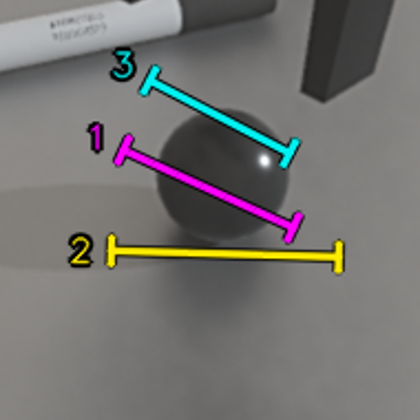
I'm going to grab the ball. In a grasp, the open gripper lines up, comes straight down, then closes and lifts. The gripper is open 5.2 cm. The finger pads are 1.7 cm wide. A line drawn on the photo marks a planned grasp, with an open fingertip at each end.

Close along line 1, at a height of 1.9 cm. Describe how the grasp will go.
It's held firmly, and lifts cleanly.
